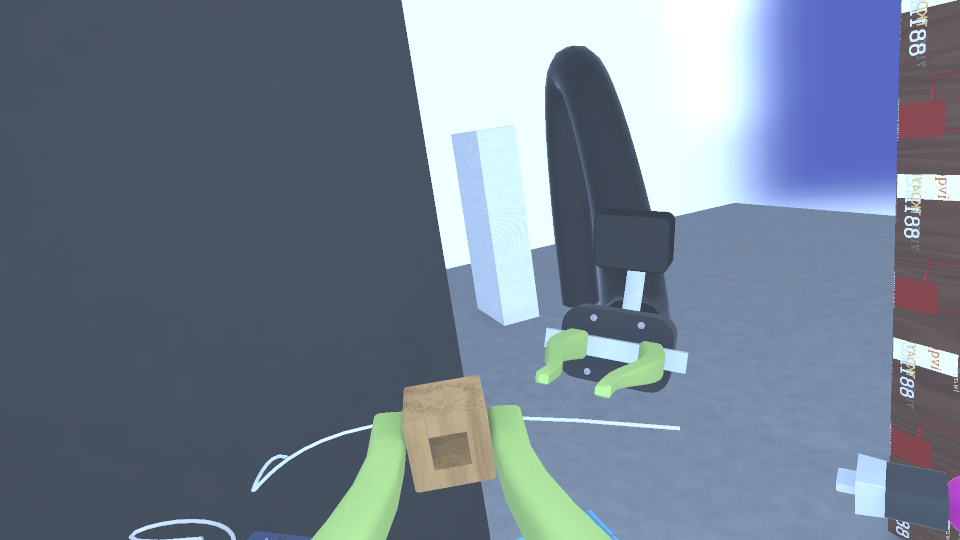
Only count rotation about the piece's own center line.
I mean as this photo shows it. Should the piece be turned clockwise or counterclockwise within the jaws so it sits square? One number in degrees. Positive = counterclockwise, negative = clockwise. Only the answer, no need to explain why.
-7
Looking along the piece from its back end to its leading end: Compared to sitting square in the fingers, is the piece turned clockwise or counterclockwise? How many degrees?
Counterclockwise, 7 deg
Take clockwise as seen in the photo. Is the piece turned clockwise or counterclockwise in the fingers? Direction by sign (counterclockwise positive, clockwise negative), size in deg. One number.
+7
